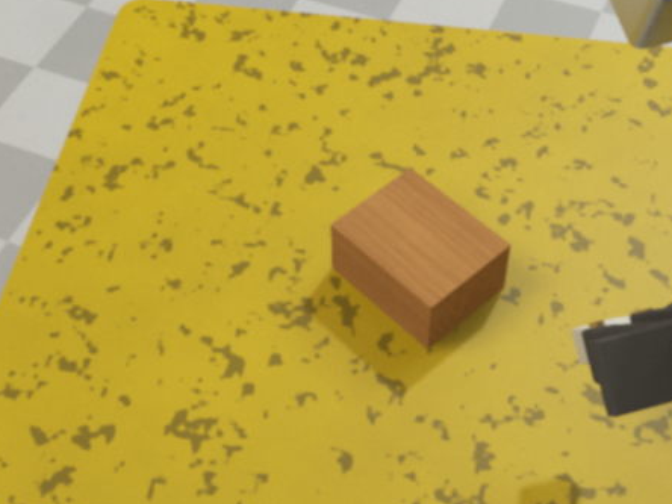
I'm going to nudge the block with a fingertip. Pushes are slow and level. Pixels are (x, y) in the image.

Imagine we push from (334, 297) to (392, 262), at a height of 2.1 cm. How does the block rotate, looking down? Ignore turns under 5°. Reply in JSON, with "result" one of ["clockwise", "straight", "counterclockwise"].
{"result": "straight"}
